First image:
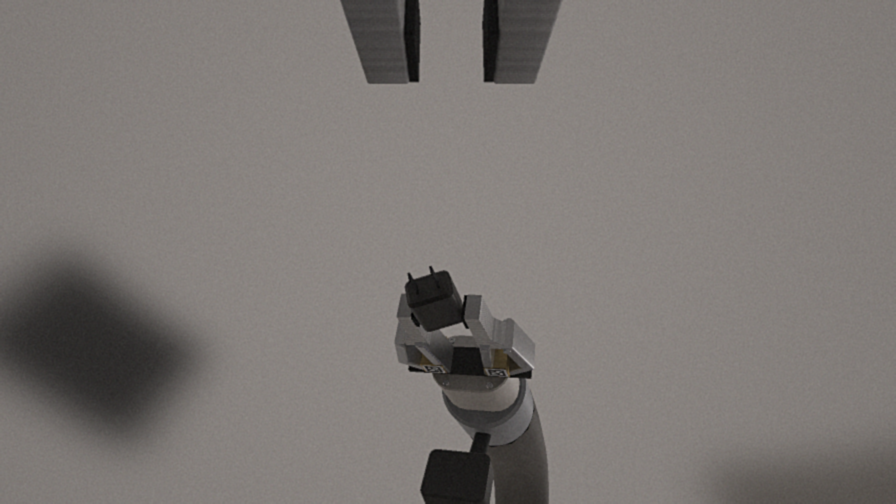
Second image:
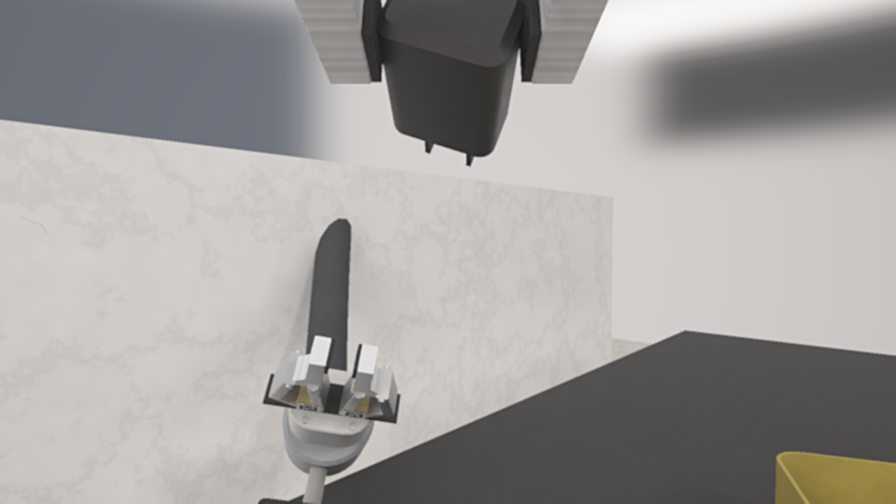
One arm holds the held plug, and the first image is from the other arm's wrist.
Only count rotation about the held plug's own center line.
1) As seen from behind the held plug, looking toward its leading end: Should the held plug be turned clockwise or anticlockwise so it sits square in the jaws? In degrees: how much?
Anticlockwise, 20 degrees

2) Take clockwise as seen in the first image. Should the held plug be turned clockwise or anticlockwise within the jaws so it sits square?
Clockwise

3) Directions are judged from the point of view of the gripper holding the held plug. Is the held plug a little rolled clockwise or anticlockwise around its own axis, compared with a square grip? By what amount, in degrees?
Clockwise, 20 degrees

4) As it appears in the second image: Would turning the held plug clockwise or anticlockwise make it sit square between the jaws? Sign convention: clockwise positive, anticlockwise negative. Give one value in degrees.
-20
